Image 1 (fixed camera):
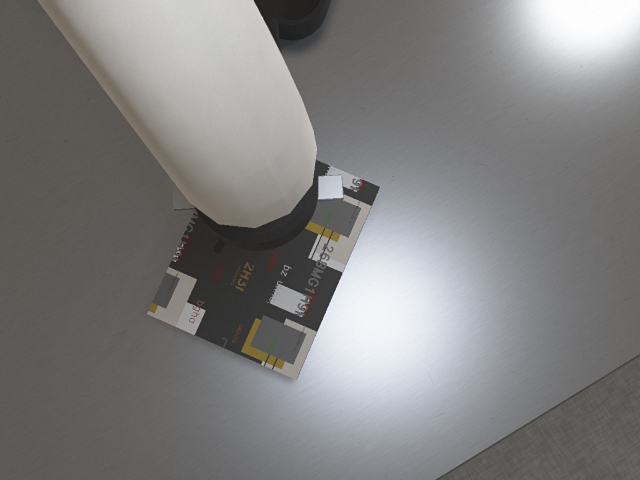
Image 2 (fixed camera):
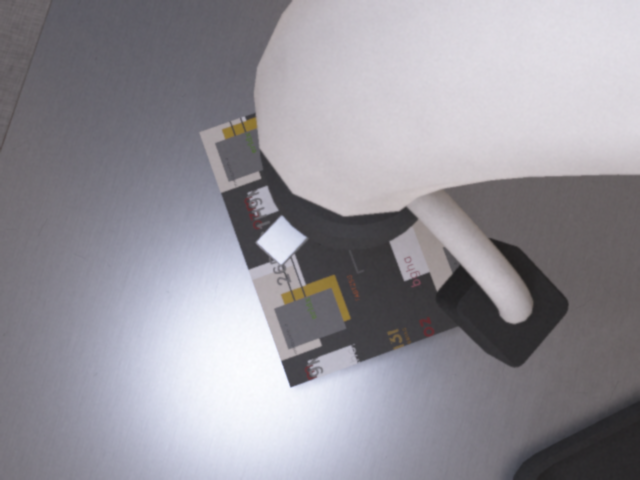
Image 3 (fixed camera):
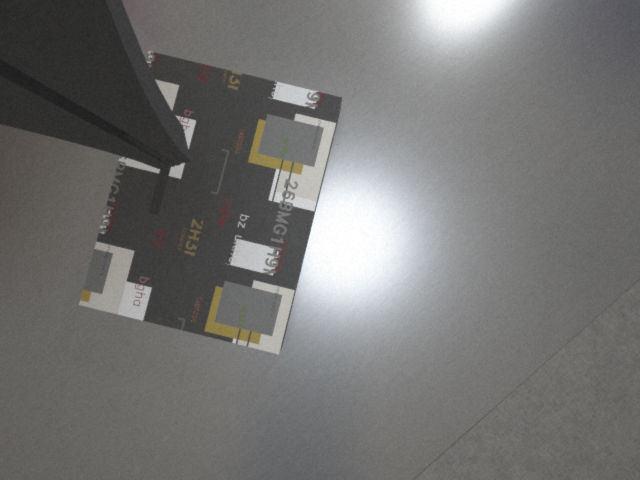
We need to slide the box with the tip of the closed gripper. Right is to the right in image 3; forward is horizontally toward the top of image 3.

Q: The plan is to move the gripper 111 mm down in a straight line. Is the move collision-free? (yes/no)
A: no
